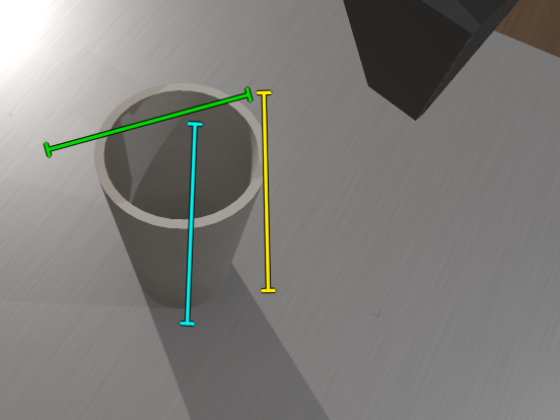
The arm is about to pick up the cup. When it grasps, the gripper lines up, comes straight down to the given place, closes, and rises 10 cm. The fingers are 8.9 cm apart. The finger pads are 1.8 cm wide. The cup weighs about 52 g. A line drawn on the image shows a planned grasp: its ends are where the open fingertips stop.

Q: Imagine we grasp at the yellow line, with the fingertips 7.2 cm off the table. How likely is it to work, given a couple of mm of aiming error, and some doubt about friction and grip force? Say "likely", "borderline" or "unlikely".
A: unlikely
